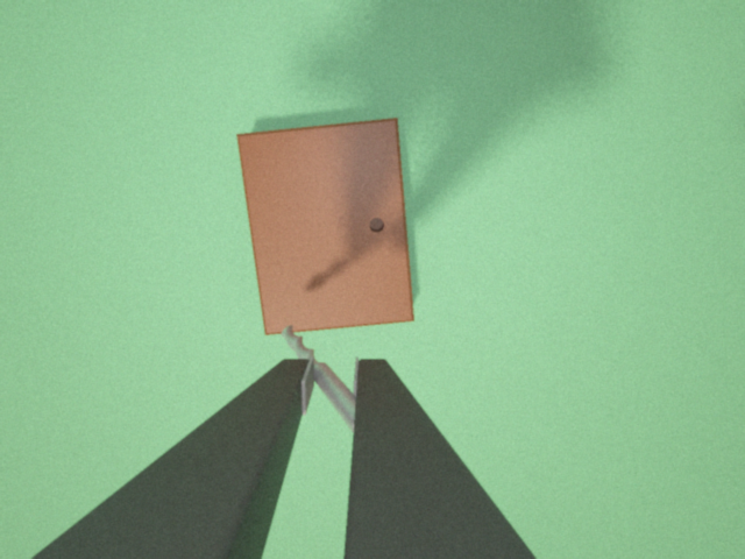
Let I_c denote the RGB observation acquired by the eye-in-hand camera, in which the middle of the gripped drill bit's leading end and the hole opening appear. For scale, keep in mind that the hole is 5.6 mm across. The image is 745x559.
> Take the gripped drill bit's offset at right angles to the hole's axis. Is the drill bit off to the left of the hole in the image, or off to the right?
It's off to the left.
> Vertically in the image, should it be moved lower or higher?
Higher
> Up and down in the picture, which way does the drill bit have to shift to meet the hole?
Up
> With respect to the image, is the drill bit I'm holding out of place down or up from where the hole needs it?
down
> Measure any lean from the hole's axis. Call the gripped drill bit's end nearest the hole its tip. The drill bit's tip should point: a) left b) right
b
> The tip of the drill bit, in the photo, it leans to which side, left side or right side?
left
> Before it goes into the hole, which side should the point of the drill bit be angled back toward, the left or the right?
It should be angled back toward the right.
